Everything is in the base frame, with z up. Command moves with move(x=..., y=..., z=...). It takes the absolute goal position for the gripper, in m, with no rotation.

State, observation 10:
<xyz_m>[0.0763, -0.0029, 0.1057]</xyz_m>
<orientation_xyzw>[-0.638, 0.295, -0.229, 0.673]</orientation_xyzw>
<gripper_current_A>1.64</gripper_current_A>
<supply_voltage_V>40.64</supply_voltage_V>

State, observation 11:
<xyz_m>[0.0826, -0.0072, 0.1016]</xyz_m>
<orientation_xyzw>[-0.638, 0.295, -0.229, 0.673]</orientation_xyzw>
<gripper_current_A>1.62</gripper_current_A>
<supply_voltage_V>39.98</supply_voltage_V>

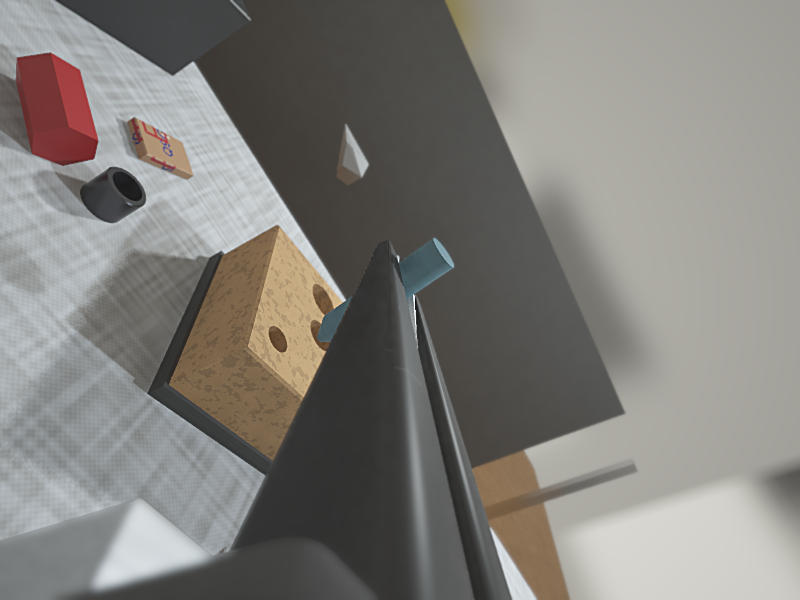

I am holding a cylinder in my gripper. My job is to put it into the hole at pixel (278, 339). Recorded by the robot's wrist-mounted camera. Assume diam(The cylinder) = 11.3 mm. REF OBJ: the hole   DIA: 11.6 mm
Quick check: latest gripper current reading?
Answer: 1.62 A
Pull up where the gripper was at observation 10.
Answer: [0.0763, -0.0029, 0.1057]
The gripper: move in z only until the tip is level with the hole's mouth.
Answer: move(x=0.0826, y=-0.0072, z=0.0791)
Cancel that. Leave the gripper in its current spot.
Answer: move(x=0.0826, y=-0.0072, z=0.1016)
